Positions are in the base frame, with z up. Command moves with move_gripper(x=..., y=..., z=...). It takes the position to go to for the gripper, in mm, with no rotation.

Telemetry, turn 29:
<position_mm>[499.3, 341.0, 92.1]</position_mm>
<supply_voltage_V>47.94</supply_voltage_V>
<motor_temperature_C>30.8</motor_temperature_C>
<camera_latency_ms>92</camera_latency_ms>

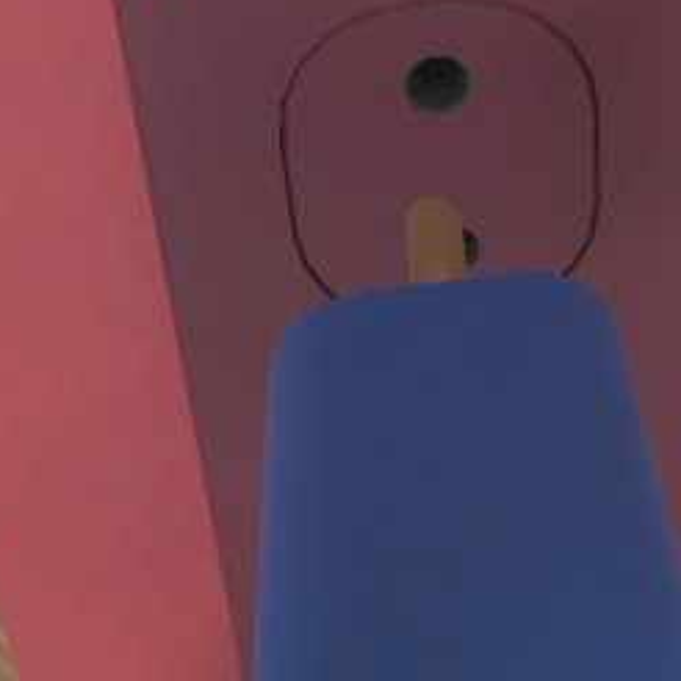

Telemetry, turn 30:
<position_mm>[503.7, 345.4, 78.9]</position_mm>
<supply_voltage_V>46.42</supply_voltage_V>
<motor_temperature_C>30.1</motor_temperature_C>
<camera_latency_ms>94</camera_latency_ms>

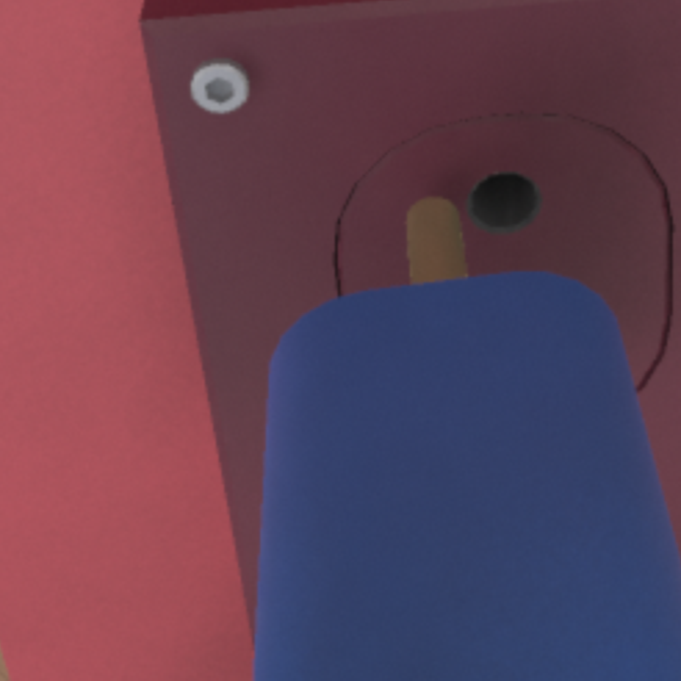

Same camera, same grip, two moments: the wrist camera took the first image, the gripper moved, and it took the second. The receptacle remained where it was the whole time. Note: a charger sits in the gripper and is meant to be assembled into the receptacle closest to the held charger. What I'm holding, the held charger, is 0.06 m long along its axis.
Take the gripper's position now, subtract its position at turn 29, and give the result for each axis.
[4.4, 4.4, -13.2]
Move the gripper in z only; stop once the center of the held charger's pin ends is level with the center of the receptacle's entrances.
move_gripper(x=503.7, y=345.4, z=76.8)
